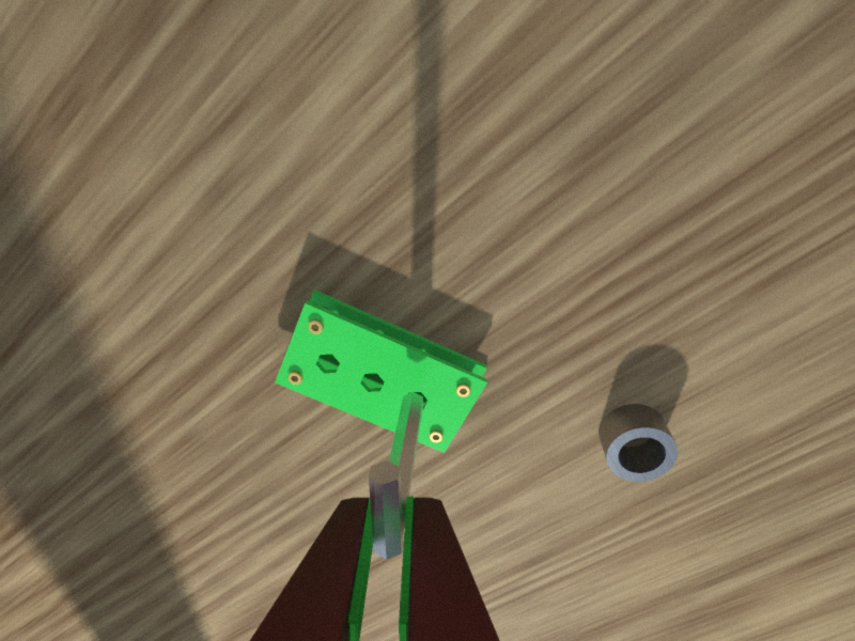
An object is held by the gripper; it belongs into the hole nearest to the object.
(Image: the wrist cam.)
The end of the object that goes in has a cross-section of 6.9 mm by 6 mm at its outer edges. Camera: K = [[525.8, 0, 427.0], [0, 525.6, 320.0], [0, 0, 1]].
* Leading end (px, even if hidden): (413, 400)
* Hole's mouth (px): (416, 401)
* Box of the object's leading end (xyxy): [404, 392, 421, 408]
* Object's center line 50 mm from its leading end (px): (388, 533)
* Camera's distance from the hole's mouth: 16.9 cm
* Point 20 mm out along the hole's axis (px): (408, 441)
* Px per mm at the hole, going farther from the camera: 2.6
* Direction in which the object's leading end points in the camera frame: [0.08, -0.44, 0.89]
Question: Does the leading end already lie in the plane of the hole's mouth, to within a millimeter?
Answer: No
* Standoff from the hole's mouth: 6.9 mm
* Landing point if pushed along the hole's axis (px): (415, 387)
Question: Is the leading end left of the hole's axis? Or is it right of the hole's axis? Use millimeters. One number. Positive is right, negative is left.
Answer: -0.9
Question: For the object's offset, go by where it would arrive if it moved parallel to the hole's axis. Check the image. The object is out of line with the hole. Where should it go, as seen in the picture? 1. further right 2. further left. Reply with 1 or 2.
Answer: 1
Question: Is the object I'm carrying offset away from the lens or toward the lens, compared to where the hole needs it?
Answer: It's offset toward the lens.
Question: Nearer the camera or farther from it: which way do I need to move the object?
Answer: Farther from it.
